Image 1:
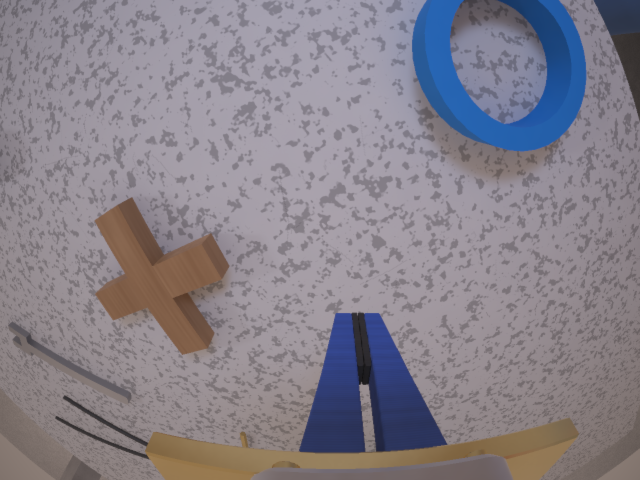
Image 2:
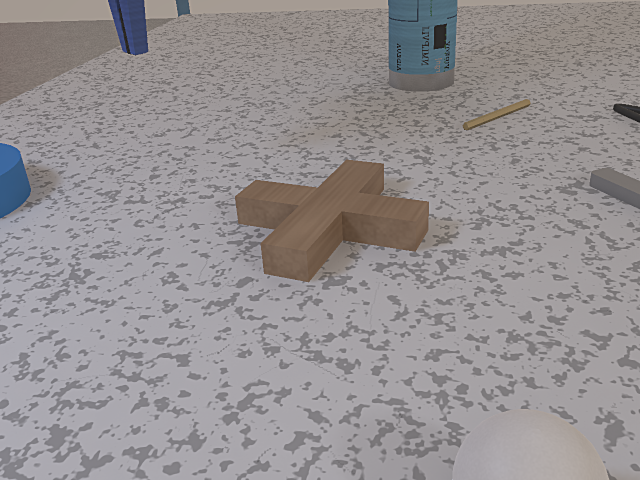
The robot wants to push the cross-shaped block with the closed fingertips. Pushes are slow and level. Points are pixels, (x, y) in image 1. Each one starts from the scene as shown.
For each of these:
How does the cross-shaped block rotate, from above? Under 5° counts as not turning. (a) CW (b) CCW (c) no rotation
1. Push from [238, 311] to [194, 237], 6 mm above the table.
b
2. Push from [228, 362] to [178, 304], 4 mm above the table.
c
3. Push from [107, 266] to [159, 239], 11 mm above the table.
a
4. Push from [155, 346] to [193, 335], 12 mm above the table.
b
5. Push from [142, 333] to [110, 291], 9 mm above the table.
a
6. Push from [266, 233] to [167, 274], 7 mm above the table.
c
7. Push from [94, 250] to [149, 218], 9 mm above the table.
a
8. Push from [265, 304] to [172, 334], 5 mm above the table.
a
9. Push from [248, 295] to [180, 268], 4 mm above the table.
b
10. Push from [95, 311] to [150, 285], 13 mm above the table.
c
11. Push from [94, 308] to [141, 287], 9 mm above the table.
c
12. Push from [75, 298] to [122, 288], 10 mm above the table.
c
